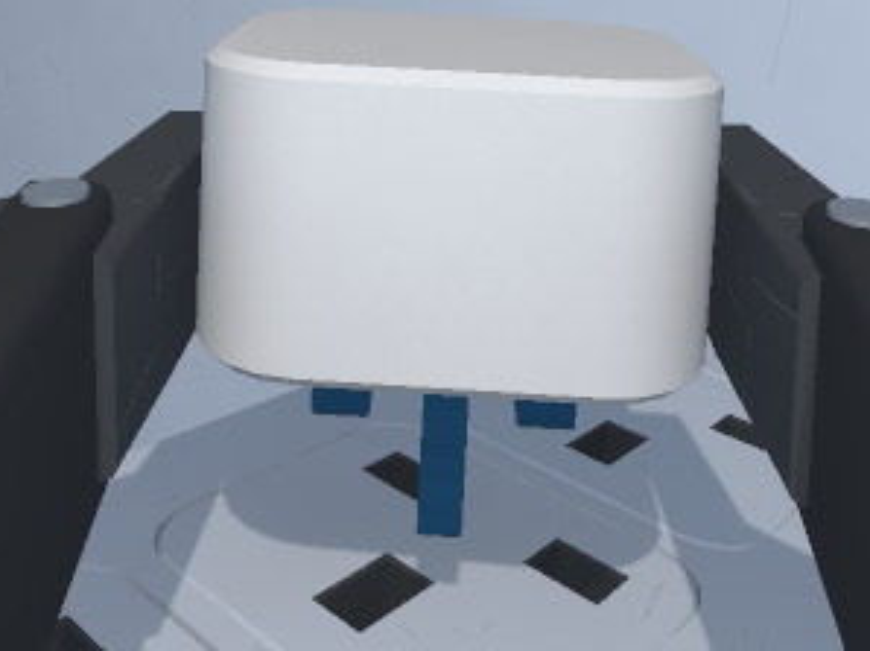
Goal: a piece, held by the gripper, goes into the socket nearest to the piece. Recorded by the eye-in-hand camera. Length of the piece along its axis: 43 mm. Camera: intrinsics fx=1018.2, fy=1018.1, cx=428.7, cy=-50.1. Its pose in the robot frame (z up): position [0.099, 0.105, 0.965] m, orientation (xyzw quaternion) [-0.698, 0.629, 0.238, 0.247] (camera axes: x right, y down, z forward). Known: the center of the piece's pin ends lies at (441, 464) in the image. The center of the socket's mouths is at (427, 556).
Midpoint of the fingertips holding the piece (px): (454, 195)
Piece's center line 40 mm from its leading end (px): (461, 68)
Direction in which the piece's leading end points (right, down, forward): [-0.05, 1.00, 0.07]
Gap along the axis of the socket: 7.6 mm
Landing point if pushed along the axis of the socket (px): (433, 539)

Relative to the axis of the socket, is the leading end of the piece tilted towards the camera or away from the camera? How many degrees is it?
Away, 3.2°

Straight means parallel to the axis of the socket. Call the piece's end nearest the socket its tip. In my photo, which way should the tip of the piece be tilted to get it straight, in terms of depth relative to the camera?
Toward the camera

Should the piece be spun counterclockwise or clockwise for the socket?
Clockwise

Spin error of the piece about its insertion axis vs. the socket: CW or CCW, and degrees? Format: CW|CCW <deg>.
CCW 38.7

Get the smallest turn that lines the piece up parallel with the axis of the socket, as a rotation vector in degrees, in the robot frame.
[0, 4, 0]

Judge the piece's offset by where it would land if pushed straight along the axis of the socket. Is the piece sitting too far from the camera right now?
Yes

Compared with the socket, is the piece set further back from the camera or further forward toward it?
Further back

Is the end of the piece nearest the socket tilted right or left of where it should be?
right

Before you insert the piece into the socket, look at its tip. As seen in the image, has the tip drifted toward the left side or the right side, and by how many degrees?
The right side, 2.5 degrees

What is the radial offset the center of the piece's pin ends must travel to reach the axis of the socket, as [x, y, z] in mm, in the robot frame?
[0.0, -1.4, 2.6]

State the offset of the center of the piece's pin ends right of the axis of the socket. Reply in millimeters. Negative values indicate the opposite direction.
+0.5

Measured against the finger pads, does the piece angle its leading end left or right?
Left
